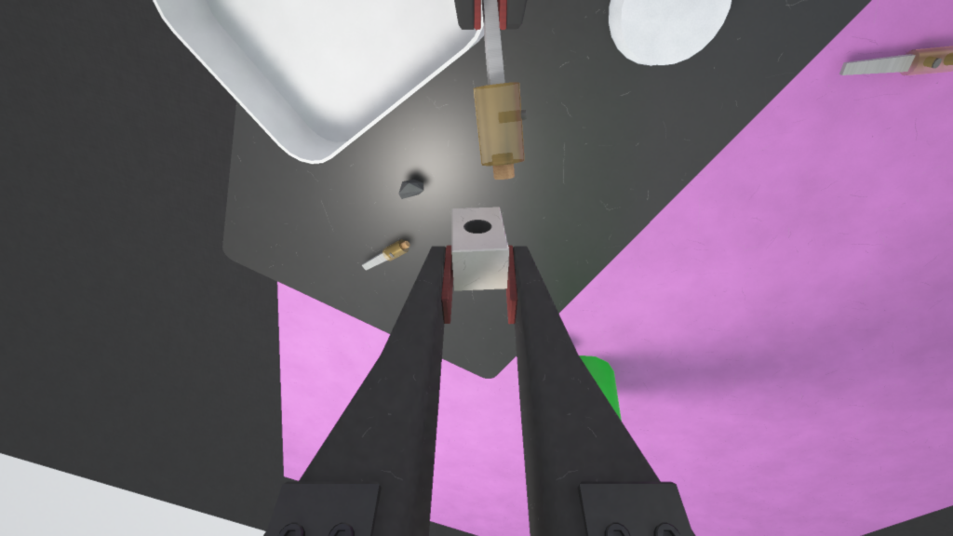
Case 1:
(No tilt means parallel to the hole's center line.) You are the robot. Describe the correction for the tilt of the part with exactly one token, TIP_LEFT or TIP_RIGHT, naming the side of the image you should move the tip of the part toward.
TIP_LEFT
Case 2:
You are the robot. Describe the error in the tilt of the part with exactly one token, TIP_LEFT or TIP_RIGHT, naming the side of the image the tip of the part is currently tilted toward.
TIP_RIGHT
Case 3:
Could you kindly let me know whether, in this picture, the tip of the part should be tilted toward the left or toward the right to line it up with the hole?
The tip should be tilted toward the left.
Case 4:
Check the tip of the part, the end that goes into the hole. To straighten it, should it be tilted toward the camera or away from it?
Away from it
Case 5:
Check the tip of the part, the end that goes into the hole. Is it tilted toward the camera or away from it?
Toward the camera
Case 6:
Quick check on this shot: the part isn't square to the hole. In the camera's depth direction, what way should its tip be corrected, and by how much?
Away from the camera, 14°
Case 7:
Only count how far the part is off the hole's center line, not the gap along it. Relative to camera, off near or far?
Far
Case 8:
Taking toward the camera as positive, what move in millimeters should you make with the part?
26 mm
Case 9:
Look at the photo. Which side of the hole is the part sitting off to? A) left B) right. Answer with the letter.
B
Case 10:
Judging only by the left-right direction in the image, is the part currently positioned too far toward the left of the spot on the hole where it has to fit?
No
